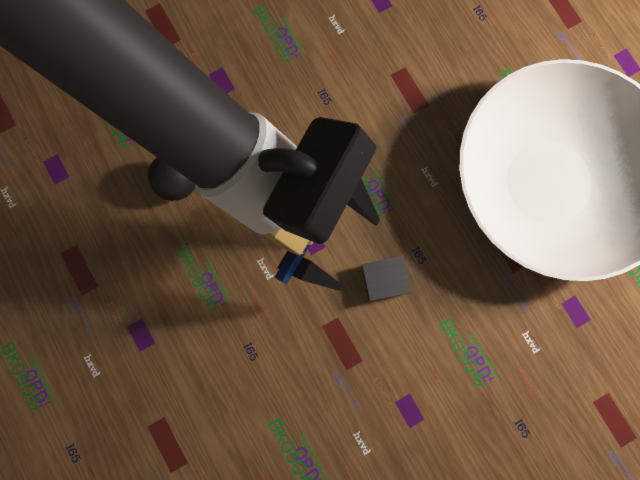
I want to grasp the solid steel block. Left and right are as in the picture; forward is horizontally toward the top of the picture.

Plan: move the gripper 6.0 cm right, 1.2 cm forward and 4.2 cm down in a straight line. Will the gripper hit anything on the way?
Yes.
